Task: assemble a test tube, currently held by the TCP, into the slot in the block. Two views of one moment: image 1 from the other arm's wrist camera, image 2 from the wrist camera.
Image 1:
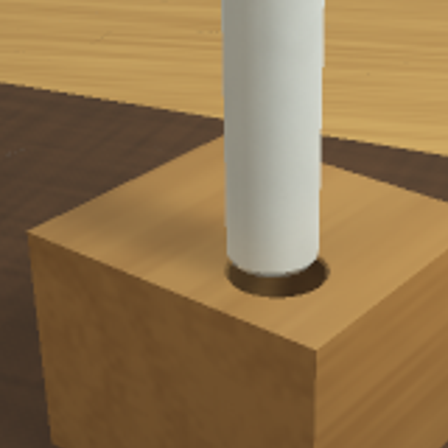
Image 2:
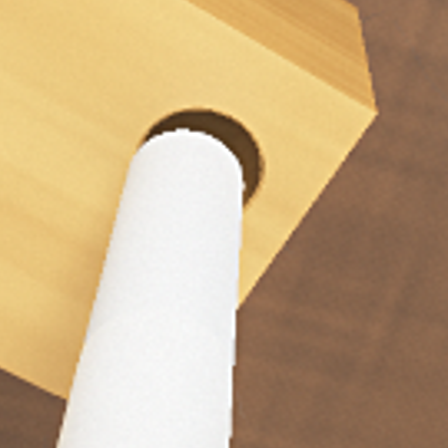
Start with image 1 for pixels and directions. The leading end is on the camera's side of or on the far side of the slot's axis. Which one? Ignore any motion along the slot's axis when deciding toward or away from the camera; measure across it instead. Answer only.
Far side

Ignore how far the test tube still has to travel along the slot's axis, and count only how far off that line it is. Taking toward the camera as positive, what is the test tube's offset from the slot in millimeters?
-1.6 mm

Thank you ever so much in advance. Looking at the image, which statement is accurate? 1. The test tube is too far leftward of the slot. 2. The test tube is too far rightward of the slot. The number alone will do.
1

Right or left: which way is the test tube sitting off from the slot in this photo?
left

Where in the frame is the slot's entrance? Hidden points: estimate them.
(277, 270)

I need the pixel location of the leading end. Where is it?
(272, 256)

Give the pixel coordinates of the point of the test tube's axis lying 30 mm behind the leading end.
(272, 58)

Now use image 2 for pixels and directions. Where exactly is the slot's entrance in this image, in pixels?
(199, 168)

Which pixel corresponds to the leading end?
(185, 180)

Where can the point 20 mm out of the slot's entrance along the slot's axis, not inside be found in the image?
(188, 249)

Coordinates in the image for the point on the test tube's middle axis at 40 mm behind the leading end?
(155, 373)

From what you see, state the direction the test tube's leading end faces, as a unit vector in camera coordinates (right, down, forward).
[0.01, -0.48, 0.88]

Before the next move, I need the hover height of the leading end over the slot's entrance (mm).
1.5 mm

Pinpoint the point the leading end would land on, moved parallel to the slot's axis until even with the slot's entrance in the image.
(186, 175)

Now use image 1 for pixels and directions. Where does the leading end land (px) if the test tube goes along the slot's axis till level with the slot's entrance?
(272, 265)
